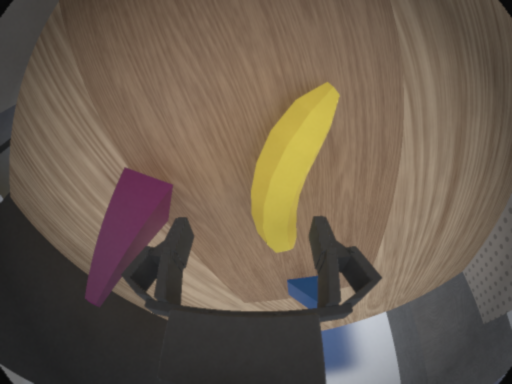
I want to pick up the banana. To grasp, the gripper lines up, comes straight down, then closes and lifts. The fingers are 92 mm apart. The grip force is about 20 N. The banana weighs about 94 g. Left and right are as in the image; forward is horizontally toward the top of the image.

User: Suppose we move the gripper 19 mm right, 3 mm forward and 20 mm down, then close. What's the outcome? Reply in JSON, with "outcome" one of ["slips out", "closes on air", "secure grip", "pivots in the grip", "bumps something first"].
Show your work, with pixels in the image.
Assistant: Open fingertips: [218, 207] and [328, 205]
Their height above the table: 9 mm
Way in: clear.
The fingers overlap it by 22 mm from their tips.
Width at the pads: 36 mm
Once gripped, the pads press on it head-on.
Weight: about 94 g
Center of mass: [284, 192], 21 mm horizontally from the middle of where it's gripped
The pads can hold that.
Answer: {"outcome": "secure grip"}
